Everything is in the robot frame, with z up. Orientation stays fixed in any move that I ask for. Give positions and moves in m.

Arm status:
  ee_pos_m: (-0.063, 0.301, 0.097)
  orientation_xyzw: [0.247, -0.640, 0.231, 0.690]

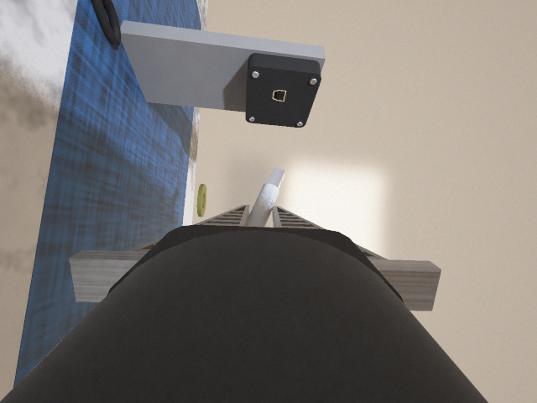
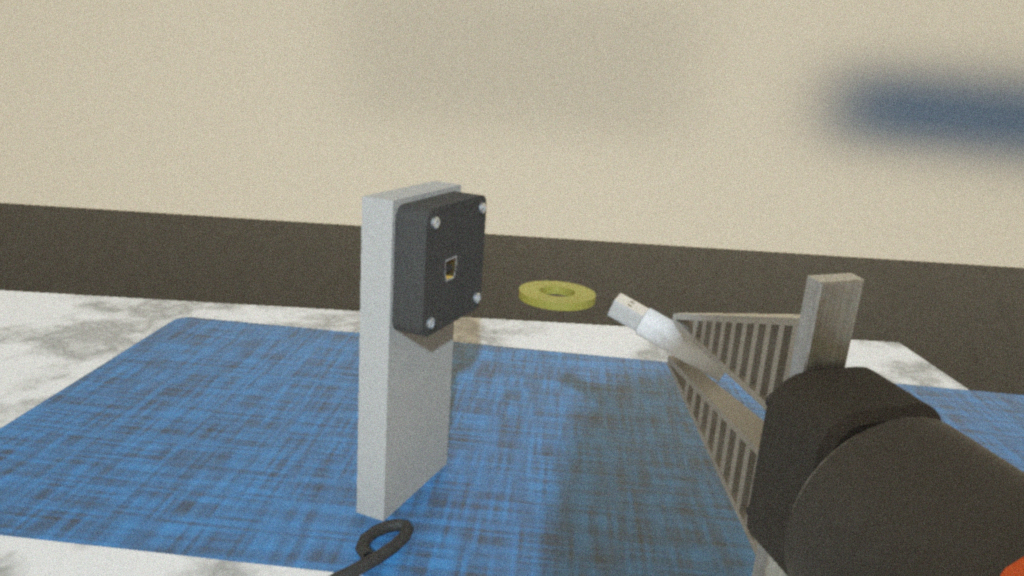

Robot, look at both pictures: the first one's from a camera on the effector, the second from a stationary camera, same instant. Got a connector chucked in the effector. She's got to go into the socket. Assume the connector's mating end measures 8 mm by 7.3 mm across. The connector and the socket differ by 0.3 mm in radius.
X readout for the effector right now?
-0.063 m
